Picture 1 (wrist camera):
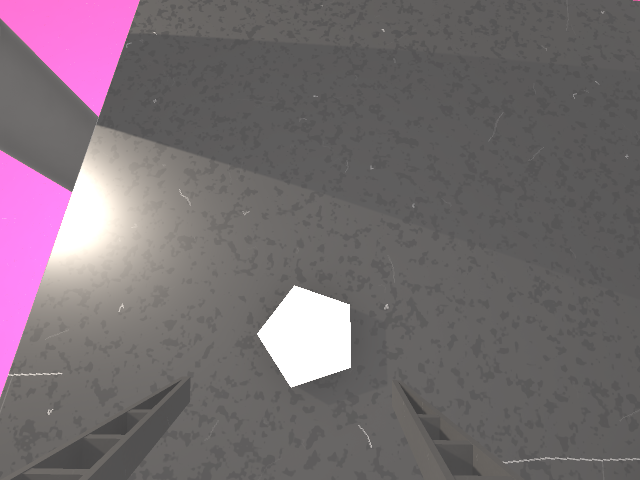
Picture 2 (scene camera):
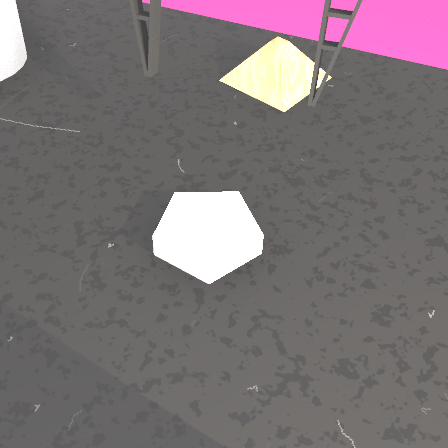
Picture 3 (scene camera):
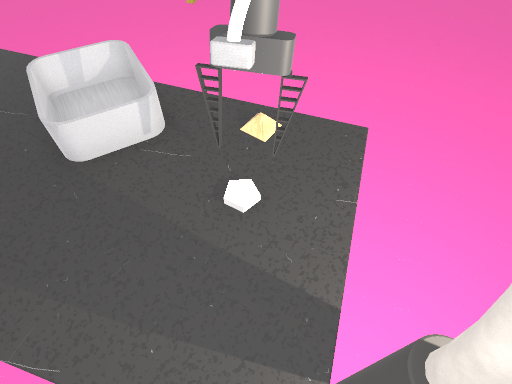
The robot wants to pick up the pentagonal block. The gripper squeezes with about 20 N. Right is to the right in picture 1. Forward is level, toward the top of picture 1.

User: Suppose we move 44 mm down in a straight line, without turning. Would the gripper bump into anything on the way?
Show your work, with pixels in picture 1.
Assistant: Path of the gripper's tip: (291, 390) to (297, 377)
Height above the table: 87 mm to 43 mm
Nothing is in the way.
Answer: No
